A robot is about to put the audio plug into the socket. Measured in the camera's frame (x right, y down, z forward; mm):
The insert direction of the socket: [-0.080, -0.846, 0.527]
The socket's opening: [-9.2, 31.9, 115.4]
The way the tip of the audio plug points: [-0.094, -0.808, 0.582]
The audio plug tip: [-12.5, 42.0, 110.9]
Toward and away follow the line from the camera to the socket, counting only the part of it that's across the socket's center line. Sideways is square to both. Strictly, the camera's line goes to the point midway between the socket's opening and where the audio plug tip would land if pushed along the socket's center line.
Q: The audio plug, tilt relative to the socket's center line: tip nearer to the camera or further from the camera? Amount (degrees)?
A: Further, 4°

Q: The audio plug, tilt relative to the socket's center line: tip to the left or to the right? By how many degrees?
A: Left, 1°

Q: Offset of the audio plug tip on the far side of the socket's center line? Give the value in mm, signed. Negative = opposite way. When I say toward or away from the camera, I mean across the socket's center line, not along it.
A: 1.9

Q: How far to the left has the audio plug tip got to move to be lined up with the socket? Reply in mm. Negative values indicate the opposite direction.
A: -4.1
